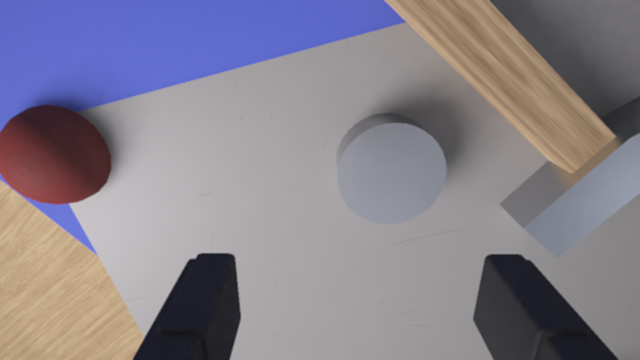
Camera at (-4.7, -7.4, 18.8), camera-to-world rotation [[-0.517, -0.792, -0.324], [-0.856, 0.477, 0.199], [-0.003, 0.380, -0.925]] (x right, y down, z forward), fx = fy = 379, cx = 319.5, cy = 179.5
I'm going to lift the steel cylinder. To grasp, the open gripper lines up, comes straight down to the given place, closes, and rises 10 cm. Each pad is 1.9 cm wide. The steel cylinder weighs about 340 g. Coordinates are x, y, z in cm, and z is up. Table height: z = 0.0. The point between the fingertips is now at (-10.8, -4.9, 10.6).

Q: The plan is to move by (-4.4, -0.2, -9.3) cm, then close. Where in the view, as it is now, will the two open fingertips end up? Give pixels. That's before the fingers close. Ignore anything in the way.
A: (327, 231) and (446, 231)

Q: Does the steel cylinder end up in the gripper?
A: No.

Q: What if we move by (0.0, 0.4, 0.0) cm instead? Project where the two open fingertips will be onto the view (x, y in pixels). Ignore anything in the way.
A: (225, 294) and (462, 295)

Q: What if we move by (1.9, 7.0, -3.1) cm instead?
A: (67, 276) and (241, 276)
